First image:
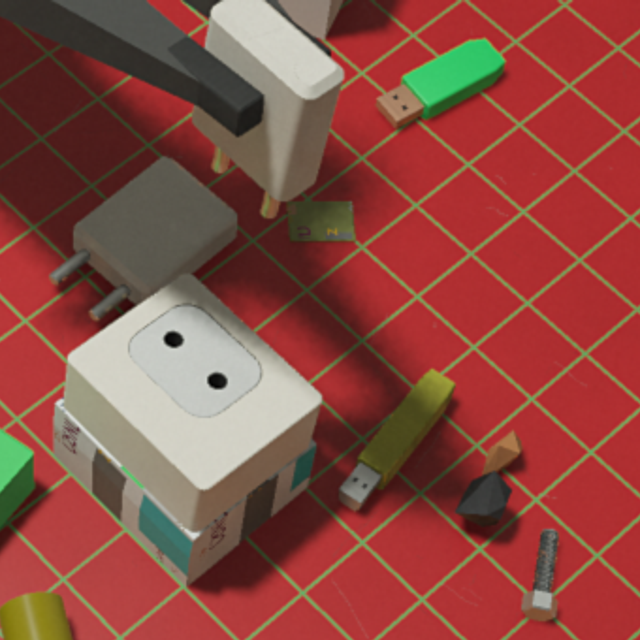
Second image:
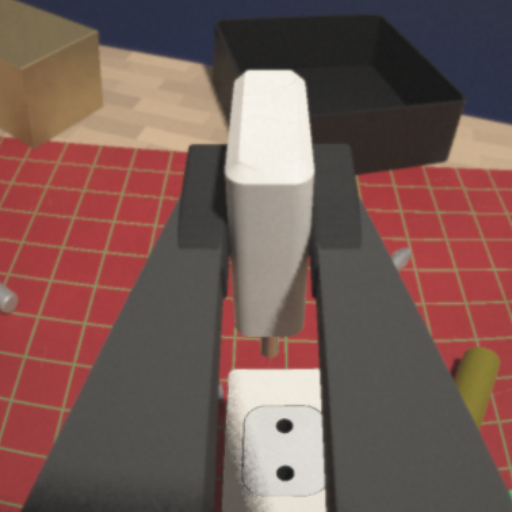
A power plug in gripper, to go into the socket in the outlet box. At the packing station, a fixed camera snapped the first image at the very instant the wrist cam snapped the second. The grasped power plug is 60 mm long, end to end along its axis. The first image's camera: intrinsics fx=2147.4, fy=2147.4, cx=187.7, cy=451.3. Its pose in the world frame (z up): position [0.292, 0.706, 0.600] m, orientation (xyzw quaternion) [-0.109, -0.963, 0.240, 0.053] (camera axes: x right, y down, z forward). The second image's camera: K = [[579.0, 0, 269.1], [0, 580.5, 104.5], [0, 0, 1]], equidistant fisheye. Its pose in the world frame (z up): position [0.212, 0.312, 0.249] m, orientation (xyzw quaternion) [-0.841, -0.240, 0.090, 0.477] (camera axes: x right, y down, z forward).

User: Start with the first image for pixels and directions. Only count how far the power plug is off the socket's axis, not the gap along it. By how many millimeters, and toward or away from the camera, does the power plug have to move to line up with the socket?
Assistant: 3.8 mm toward the camera.
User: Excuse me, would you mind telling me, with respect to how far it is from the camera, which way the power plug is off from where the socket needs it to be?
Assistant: Too far from the camera
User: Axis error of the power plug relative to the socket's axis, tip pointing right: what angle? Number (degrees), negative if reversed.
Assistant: -1
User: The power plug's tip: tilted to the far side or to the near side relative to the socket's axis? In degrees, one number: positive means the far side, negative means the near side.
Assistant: 1
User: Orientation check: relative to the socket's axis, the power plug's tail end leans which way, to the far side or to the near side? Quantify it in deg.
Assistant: near side, 1 degree
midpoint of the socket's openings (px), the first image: (195, 360)
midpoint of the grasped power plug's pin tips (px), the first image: (243, 190)
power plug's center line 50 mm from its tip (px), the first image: (272, 66)
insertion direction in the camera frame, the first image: [-0.11, 0.52, 0.85]
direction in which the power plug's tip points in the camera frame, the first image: [-0.12, 0.51, 0.85]
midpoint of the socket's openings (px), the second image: (285, 449)
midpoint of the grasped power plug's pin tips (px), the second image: (269, 320)
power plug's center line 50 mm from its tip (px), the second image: (269, 158)
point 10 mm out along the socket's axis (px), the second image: (285, 437)
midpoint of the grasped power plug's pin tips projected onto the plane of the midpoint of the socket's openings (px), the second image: (269, 447)
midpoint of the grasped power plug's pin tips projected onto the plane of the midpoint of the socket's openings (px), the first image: (210, 352)
